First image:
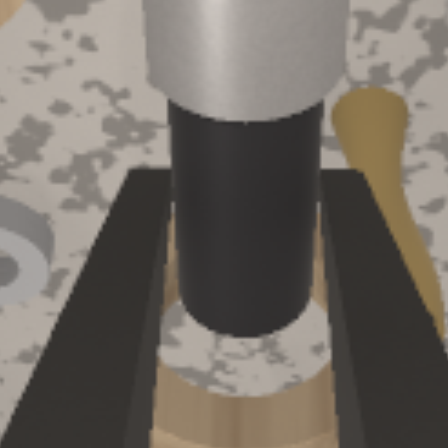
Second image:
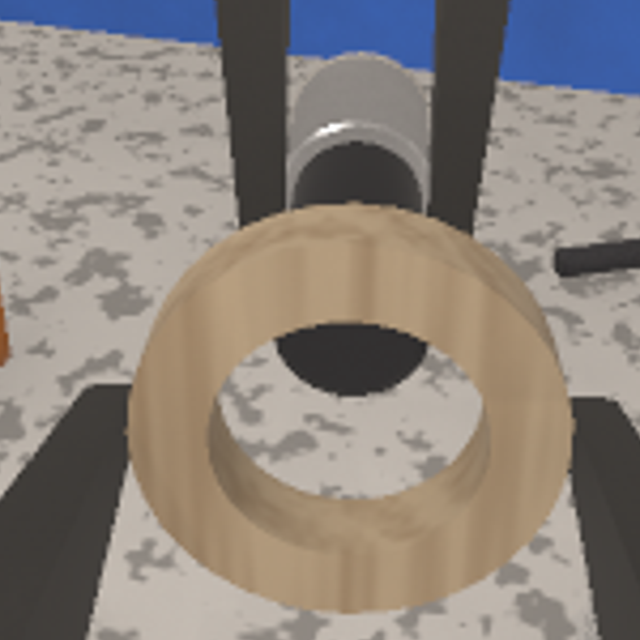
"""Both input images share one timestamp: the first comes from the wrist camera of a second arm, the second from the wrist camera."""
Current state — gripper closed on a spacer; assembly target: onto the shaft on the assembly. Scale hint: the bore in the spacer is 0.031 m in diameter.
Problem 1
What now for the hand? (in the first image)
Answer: It's lined up and straight, so guide it straight on.
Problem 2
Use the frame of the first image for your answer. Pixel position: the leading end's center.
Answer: (245, 309)
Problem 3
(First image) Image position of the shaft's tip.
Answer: (245, 291)
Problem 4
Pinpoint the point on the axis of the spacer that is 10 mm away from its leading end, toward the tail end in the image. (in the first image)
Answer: (245, 349)
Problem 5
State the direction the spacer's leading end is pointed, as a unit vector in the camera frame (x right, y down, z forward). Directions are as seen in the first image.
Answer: [0.00, -0.78, -0.63]
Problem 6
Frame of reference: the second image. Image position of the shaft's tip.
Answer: (351, 337)
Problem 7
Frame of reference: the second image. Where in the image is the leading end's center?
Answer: (350, 393)
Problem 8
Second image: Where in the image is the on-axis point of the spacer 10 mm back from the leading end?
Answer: (348, 442)
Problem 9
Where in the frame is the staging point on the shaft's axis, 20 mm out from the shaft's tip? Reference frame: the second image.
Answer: (347, 431)
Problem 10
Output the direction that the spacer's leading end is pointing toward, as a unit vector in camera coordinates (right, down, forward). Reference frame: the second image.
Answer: [0.03, -0.48, 0.88]
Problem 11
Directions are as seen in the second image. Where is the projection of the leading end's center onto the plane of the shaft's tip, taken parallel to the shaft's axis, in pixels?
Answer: (352, 358)
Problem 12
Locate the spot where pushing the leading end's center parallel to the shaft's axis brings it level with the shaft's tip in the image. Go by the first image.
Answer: (245, 276)
